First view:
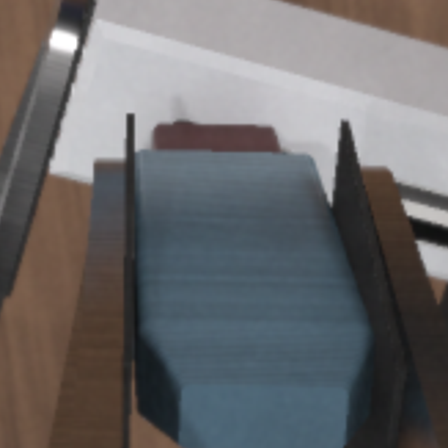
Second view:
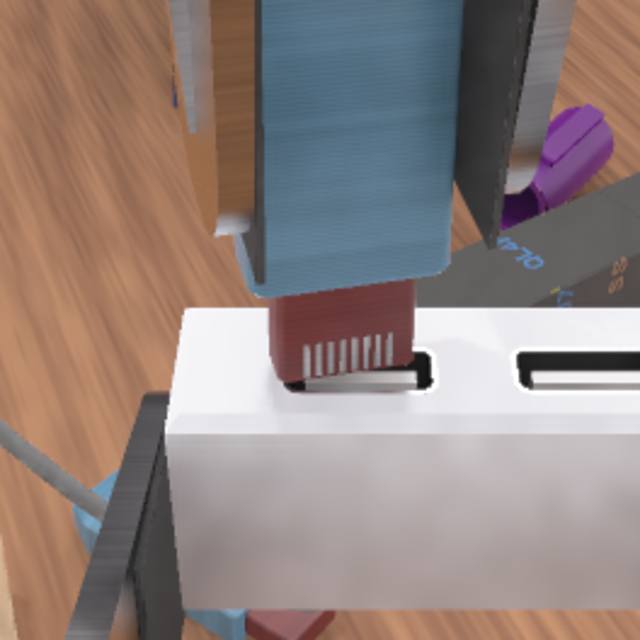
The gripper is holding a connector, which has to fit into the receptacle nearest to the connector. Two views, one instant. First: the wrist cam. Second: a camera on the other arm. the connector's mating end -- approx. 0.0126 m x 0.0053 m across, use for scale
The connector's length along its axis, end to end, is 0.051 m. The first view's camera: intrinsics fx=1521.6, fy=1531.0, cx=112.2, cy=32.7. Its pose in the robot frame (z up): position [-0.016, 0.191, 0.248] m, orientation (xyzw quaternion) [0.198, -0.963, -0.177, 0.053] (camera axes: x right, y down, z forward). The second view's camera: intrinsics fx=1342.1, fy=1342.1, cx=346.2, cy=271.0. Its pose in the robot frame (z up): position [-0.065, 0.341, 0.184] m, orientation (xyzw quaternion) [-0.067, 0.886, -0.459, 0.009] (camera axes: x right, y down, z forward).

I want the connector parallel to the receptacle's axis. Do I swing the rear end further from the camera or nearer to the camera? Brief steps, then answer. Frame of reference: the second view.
If it were straight, the connector would be seen about 51° from end-on
It's seen about 54° from end-on
Its rear end leans 54 - 51 = 3° further from the camera, so its tip points nearer to the camera
Answer: Nearer
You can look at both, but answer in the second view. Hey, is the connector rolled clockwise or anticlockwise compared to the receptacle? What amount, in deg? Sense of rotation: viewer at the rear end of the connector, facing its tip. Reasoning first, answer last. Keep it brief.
Across its tip, its midline runs from (273, 368) to (407, 348)
Matched to the receptacle, that would run from (271, 357) to (410, 358)
So it's rolled about 15° anticlockwise
Answer: 15° anticlockwise
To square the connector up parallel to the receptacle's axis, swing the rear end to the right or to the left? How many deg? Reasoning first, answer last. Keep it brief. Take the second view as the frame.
Tip at (340, 358)
30 mm back along its center line: (342, 52)
If it were straight, that would be at (339, 60)
The difference has a component of 2.2 px to the right
At about 12.7 px/mm, that's 2.2 / 12.7 = 0.2 mm
Its rear end leans asin(0.2 / 30) = 0° that way
Answer: 0°
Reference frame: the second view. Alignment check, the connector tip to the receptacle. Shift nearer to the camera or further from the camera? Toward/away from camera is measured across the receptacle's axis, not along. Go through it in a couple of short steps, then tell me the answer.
The second view: tip at (340, 358), receptacle at (360, 370)
The first view: tip at (213, 147), receptacle at (226, 161)
Let g be the gap along the axis, d the offset away from the second view's camera, and s the offset to the right in the second view
s ≈ -1.8 mm
In the second view it looks 1.1 mm out along the axis: 0.77 g + 0.64 d + 0.01 s = 1.1
In the first view it looks -1.6 mm out along the axis: 0.43 g - 0.82 d + 0.38 s = -1.6
Solving: g = 0.4 mm, d = 1.3 mm
Answer: Nearer
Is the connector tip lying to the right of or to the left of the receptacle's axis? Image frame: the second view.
Left
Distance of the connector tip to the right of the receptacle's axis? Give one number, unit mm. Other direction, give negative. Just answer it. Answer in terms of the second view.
-1.8
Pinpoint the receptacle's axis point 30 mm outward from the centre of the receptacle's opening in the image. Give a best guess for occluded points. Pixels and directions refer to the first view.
(246, 314)
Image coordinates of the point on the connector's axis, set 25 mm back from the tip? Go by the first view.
(233, 256)
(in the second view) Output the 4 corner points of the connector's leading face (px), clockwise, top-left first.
(267, 351), (399, 332), (415, 364), (279, 385)
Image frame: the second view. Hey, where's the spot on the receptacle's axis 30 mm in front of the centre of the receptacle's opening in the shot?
(363, 72)
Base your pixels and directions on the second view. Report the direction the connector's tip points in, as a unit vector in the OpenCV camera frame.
[-0.01, 0.84, 0.54]
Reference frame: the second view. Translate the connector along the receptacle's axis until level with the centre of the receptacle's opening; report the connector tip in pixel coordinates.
(340, 361)
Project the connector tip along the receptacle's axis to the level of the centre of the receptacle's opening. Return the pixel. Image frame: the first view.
(213, 145)
